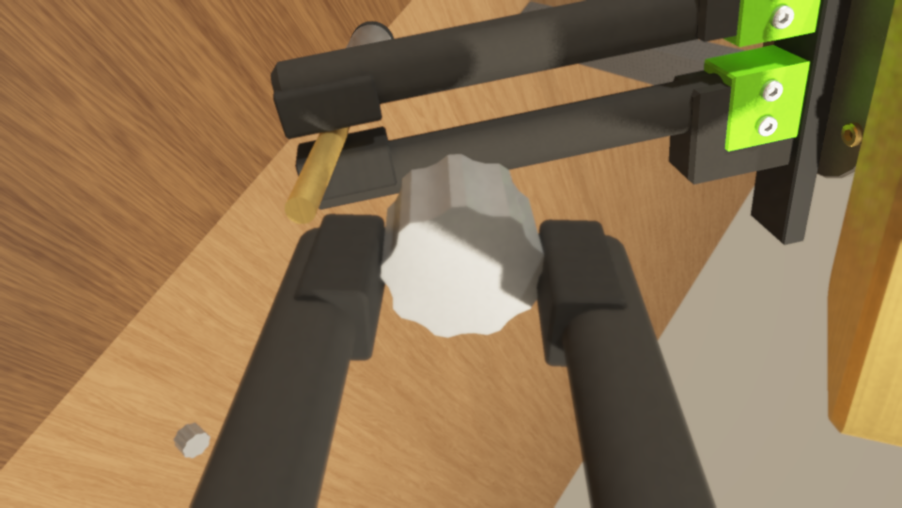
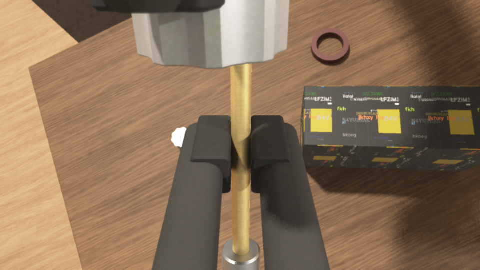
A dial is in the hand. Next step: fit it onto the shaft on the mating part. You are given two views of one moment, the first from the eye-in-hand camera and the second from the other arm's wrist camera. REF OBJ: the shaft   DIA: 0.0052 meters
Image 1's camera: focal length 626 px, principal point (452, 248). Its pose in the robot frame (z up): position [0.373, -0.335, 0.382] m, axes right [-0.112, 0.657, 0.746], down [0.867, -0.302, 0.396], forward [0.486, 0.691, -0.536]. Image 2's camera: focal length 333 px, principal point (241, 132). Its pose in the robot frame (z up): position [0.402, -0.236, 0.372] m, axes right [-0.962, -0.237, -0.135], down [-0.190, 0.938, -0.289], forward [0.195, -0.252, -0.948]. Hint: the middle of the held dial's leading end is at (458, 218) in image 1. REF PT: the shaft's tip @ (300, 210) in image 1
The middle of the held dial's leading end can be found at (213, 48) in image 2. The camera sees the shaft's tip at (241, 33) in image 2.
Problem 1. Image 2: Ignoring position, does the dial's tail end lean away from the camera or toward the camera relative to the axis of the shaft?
Toward

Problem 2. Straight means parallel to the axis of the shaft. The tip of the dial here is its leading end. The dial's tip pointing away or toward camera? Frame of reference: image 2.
away

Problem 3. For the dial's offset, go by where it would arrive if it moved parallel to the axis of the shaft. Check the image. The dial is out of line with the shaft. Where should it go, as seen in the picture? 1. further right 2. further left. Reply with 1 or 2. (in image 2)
1

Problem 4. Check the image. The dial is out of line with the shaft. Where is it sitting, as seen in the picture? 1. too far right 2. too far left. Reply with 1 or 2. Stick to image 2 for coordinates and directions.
2

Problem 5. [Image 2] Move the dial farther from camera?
Yes

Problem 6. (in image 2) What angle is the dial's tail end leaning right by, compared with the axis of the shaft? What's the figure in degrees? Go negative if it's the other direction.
-1
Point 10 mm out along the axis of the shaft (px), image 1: (285, 244)
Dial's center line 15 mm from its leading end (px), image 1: (463, 273)
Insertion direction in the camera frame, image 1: [0.03, -0.57, 0.82]
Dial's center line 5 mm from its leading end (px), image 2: (211, 16)
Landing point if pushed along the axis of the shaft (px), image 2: (213, 54)
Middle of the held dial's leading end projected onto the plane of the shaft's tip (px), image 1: (458, 215)
